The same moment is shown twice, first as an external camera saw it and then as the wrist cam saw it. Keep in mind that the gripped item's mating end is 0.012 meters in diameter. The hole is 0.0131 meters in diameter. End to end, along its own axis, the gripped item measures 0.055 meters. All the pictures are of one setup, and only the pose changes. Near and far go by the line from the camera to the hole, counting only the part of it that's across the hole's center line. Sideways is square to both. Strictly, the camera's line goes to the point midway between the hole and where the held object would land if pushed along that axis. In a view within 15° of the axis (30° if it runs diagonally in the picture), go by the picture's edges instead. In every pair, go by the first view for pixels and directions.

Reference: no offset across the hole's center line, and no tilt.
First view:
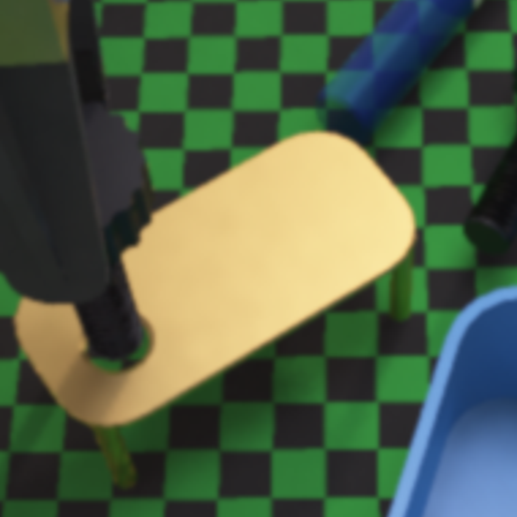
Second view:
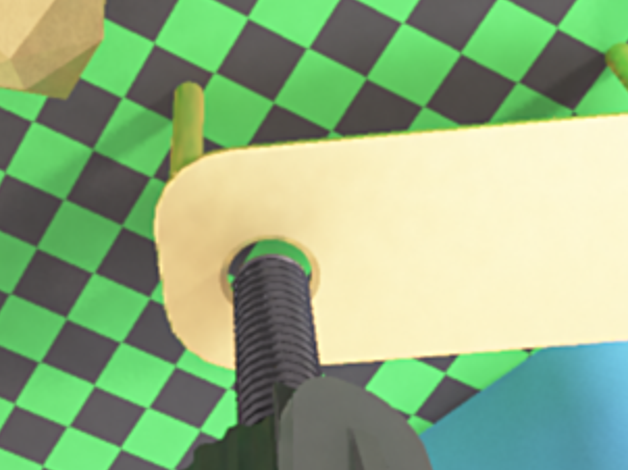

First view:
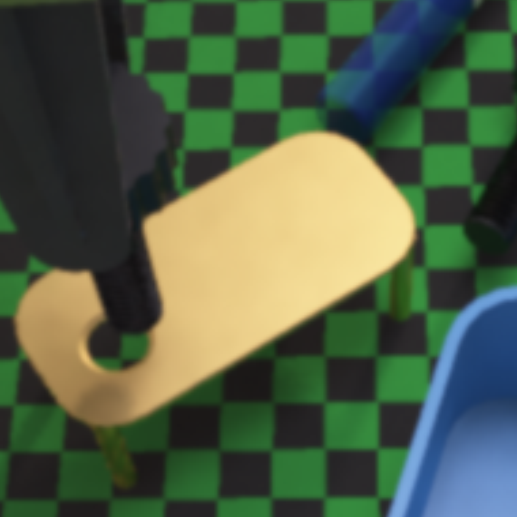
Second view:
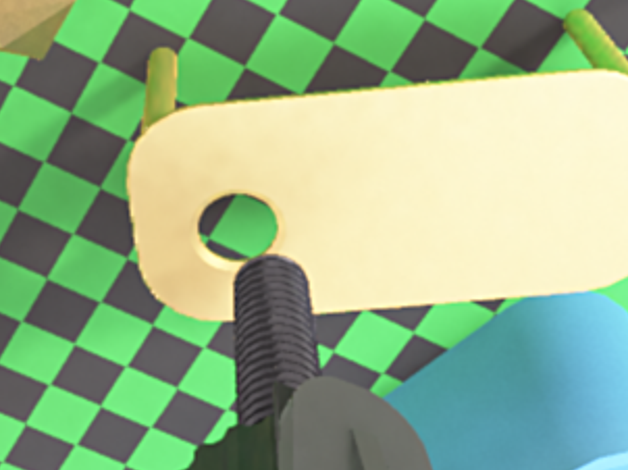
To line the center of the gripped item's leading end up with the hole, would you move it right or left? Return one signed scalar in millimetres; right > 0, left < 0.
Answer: -5

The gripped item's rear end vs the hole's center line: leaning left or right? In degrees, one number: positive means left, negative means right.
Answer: 0
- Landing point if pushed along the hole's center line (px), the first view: (143, 340)
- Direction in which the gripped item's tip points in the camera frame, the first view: [0.02, 0.39, 0.92]
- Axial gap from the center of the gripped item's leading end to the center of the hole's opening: 11 mm

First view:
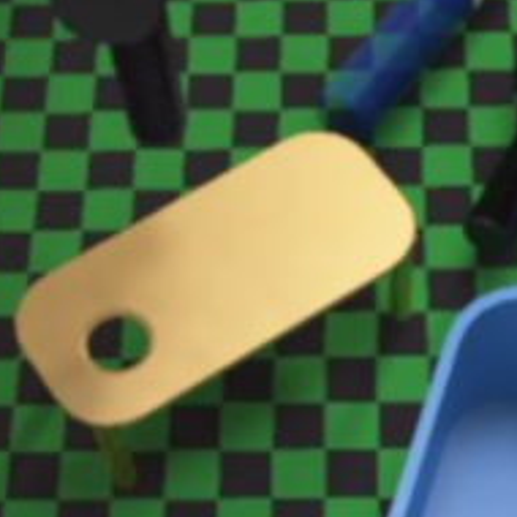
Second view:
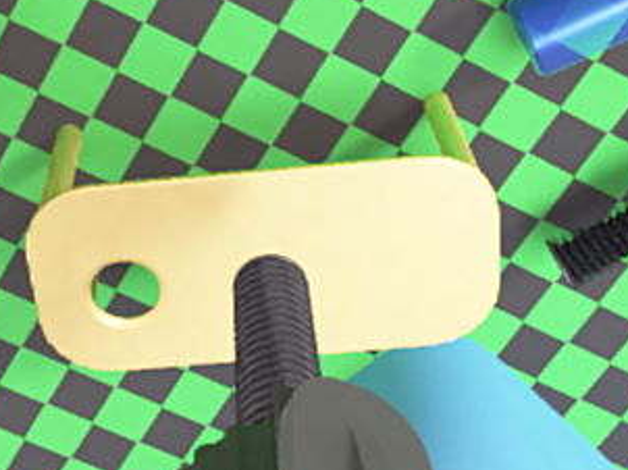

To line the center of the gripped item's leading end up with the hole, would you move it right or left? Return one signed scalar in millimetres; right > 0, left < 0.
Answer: -19

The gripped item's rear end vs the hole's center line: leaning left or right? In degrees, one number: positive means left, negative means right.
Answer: 0

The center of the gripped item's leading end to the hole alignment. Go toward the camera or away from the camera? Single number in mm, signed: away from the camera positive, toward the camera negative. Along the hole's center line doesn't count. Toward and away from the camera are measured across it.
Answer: -27
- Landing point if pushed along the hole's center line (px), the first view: (177, 211)
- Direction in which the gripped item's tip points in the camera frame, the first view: [0.02, 0.39, 0.92]
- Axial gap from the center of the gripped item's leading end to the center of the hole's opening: 29 mm

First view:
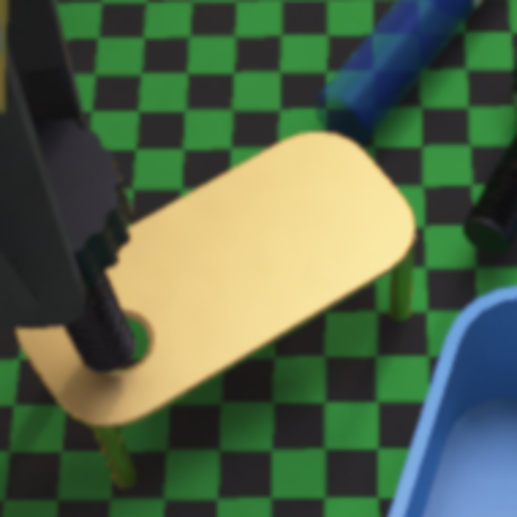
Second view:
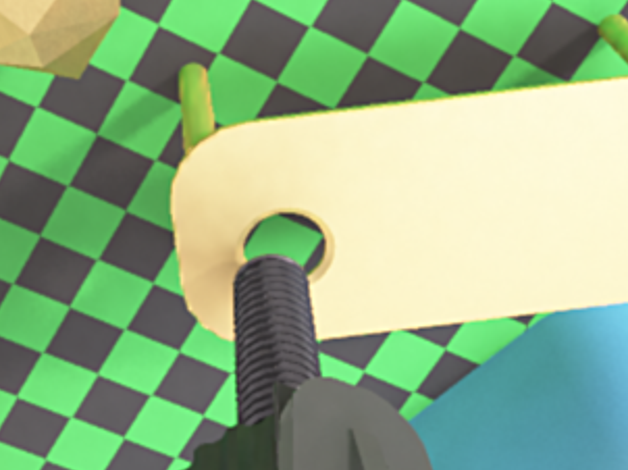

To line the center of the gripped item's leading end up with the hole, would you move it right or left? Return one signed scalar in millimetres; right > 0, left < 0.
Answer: 2

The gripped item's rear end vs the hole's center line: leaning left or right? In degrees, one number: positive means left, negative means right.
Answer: 3

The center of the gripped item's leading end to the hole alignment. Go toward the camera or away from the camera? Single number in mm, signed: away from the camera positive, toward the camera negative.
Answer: 3
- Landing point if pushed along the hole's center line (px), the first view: (111, 358)
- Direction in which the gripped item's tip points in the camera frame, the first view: [0.06, 0.35, 0.93]
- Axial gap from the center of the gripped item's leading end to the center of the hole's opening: 4 mm
